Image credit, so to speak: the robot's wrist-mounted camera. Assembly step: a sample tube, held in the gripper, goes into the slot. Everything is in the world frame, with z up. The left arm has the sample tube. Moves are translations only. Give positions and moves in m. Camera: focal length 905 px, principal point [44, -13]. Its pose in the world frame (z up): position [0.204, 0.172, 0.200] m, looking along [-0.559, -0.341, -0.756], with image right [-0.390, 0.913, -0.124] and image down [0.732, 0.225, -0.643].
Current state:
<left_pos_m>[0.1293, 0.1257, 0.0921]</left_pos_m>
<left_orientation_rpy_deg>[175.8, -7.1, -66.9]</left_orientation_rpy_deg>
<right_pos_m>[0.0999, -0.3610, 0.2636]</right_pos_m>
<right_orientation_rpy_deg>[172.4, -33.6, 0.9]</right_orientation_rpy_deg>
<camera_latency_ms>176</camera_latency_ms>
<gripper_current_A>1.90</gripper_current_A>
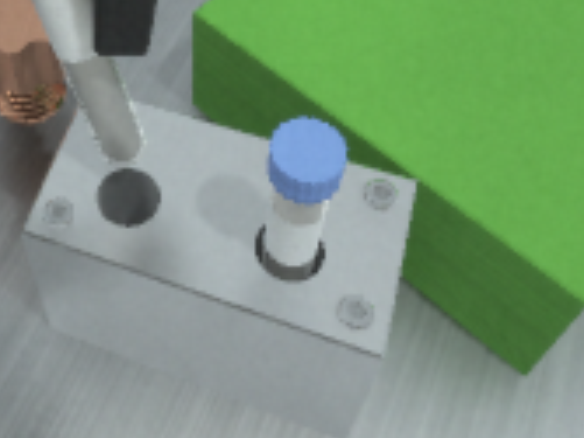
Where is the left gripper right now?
[0.1293, 0.1257, 0.0921]

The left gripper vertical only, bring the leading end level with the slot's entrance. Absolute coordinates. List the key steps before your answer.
Now at [0.1293, 0.1257, 0.0921]
Move by [0.0000, 0.0000, -0.0076]
x: 0.1293 + 0.0000 = 0.1293
y: 0.1257 + 0.0000 = 0.1257
z: 0.0921 - 0.0076 = 0.0845
Final answer: [0.1293, 0.1257, 0.0845]

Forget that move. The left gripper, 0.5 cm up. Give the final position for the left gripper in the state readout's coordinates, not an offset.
[0.1293, 0.1257, 0.0971]
